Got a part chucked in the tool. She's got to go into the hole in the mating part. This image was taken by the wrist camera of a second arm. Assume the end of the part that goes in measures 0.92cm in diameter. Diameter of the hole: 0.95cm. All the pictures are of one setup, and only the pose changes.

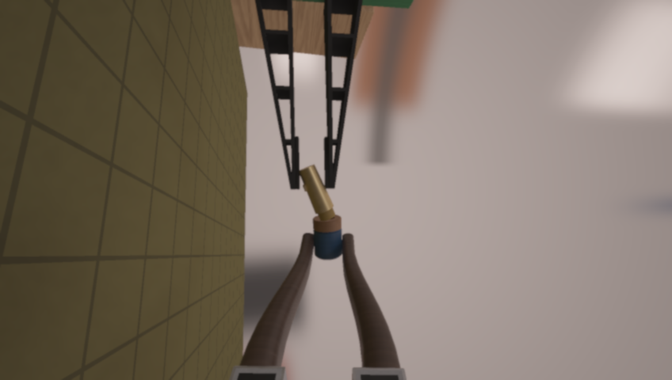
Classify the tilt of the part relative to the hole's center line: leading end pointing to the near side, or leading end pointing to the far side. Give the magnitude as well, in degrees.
far side, 1 deg
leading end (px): x=328, y=217
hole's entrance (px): x=327, y=217
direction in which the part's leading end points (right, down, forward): [0.38, 0.91, 0.19]

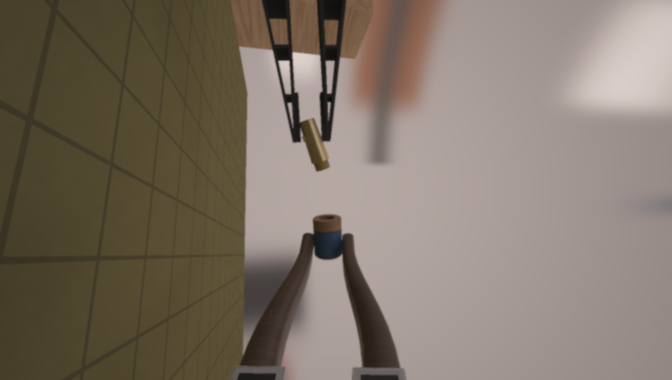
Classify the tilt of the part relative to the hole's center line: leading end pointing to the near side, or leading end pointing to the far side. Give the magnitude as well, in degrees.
far side, 2 deg
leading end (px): x=323, y=169
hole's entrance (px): x=327, y=217
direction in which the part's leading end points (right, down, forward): [0.31, 0.93, 0.20]

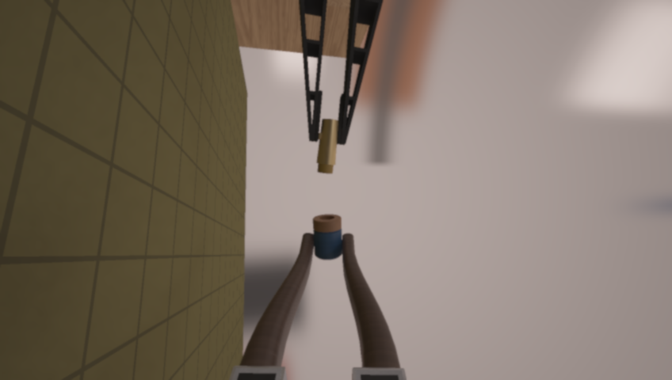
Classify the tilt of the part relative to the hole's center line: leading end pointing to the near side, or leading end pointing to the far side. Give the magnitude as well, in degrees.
near side, 1 deg
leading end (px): x=324, y=172
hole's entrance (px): x=327, y=217
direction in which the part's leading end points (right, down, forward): [-0.11, 0.98, 0.14]

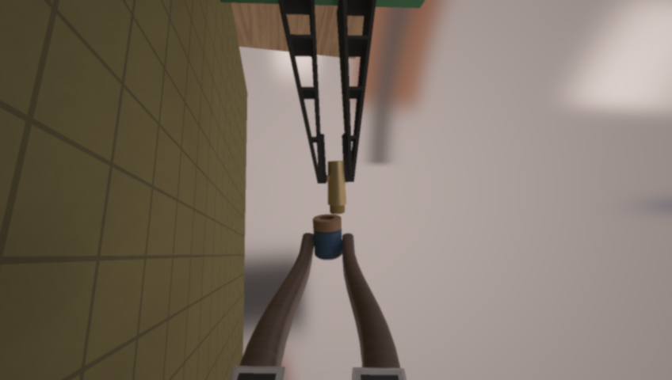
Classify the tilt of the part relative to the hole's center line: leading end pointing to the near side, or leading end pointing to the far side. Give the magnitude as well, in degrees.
0 deg
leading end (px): x=337, y=212
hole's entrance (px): x=327, y=217
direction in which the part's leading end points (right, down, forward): [0.04, 0.99, 0.17]

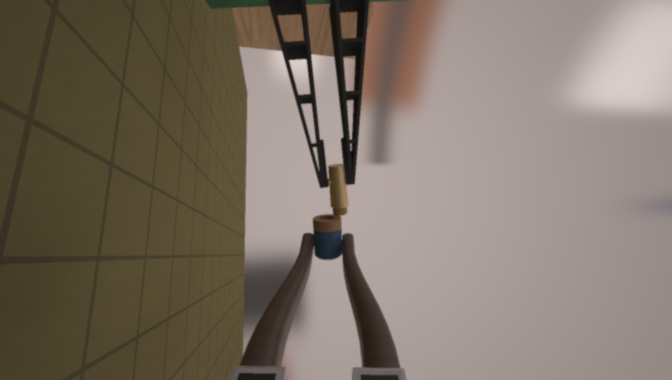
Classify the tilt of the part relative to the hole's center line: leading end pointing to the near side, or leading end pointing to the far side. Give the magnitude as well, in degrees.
far side, 5 deg
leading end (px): x=340, y=213
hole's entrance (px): x=327, y=217
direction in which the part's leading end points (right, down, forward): [0.09, 0.96, 0.26]

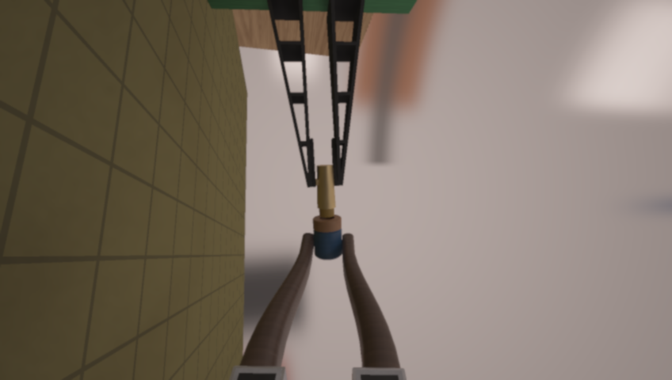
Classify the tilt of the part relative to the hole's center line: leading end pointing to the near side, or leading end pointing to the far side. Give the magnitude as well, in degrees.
0 deg
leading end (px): x=326, y=215
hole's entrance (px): x=327, y=217
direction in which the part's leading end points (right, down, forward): [0.04, 0.99, 0.17]

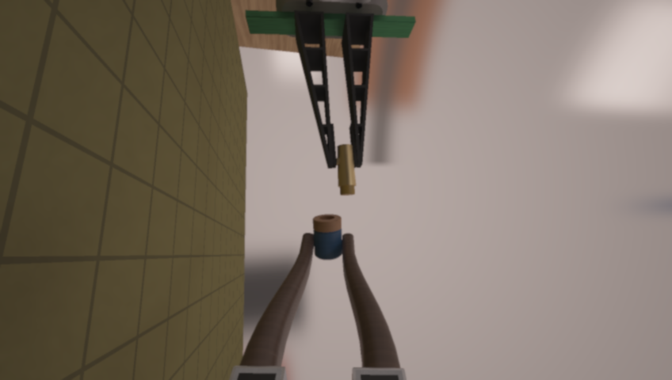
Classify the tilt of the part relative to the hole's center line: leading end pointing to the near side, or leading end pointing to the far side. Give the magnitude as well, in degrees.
near side, 17 deg
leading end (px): x=347, y=194
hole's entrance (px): x=327, y=217
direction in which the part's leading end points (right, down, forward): [0.06, 0.99, -0.13]

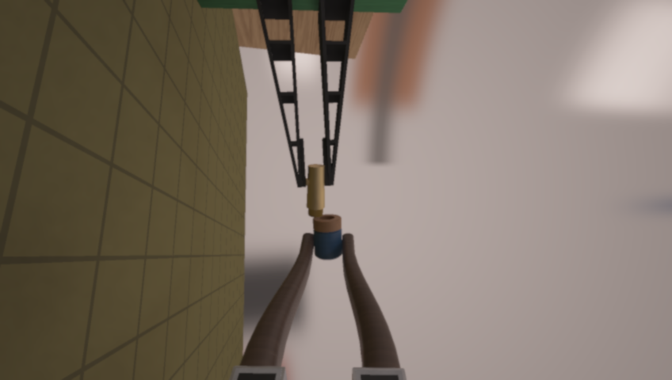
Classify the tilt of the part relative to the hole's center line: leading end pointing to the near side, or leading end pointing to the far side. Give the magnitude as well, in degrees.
far side, 8 deg
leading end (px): x=315, y=214
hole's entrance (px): x=327, y=217
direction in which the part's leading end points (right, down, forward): [-0.03, 0.96, 0.29]
